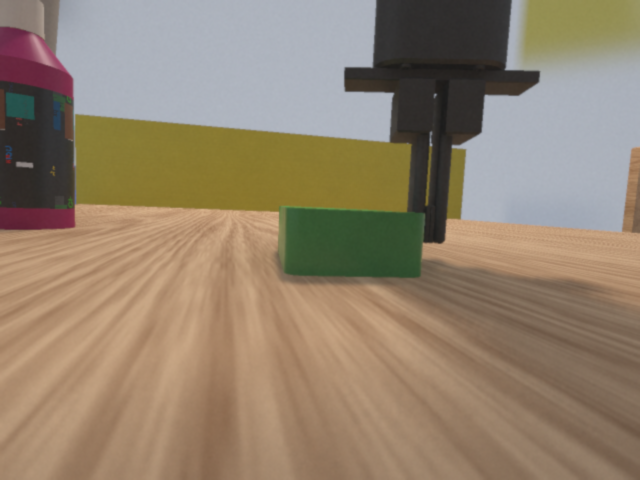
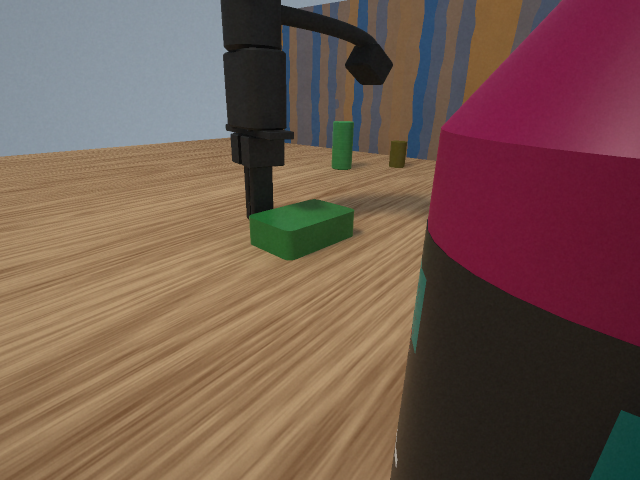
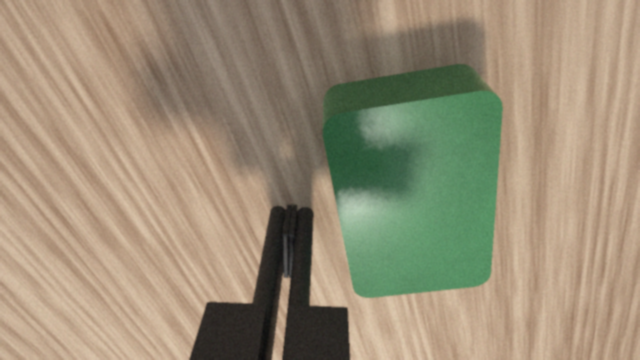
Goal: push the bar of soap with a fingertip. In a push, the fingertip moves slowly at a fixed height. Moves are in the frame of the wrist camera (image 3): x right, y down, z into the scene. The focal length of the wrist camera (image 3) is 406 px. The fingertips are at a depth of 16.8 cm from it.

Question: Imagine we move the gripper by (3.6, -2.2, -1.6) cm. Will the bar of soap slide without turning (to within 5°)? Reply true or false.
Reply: false
